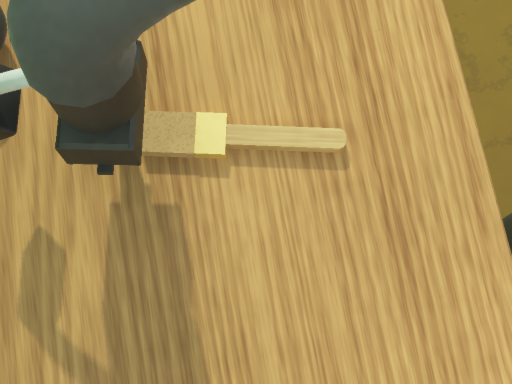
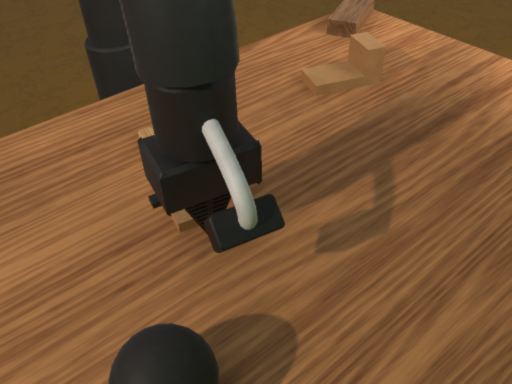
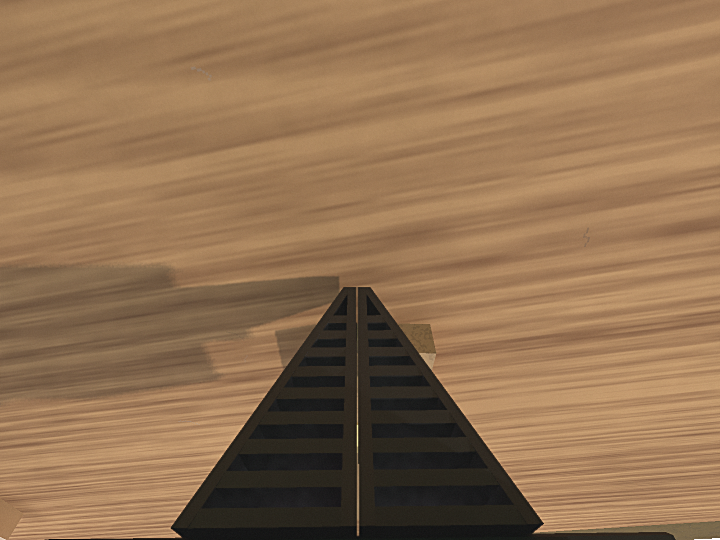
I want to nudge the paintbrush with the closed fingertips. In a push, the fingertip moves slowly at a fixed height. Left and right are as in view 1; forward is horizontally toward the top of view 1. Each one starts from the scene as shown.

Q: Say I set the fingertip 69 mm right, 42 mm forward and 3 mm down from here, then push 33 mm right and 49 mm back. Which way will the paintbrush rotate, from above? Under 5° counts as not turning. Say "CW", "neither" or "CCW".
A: neither

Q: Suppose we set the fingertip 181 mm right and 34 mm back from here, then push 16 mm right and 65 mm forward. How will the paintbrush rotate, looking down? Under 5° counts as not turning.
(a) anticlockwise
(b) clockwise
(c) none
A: a

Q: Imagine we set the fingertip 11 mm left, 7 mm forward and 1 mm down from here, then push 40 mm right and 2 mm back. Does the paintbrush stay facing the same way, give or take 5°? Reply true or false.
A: true

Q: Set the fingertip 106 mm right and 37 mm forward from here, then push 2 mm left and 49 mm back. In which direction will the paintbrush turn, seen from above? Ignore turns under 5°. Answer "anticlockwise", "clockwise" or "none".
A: clockwise

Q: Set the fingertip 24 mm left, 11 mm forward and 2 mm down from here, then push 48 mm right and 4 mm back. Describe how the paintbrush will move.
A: It slides along with almost no turn.

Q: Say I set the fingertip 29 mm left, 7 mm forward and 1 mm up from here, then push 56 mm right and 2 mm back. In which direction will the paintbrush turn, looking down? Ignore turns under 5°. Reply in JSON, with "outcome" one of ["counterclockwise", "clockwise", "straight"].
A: {"outcome": "straight"}
